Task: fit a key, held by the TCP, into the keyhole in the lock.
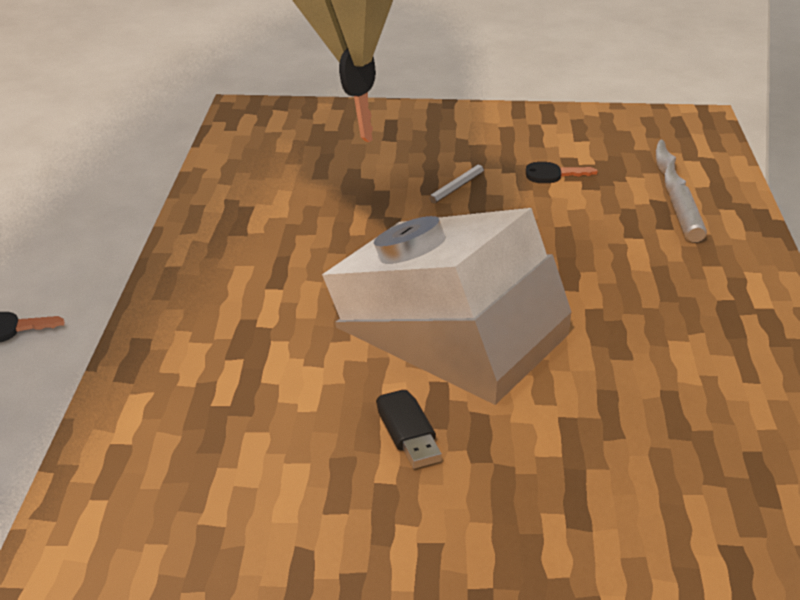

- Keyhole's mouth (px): (406, 231)
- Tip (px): (369, 140)
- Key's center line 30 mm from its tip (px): (358, 73)
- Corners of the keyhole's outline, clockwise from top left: (399, 234), (409, 227), (413, 227), (402, 234)
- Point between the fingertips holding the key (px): (356, 64)
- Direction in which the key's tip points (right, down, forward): [0.14, 0.87, 0.48]
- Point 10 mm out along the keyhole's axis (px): (398, 210)
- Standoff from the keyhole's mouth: 43.2 mm
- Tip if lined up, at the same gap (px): (372, 140)
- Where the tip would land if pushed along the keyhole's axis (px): (403, 231)
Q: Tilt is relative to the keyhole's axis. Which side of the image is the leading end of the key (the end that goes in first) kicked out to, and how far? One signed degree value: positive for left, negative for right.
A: 10.9°
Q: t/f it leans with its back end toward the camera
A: true
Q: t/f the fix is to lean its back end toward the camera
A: false
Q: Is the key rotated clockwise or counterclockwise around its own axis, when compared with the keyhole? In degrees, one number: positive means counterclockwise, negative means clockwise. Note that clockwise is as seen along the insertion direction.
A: 3.8
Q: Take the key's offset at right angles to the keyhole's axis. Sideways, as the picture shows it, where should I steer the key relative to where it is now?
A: Further right
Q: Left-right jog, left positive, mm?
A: -1.4 mm
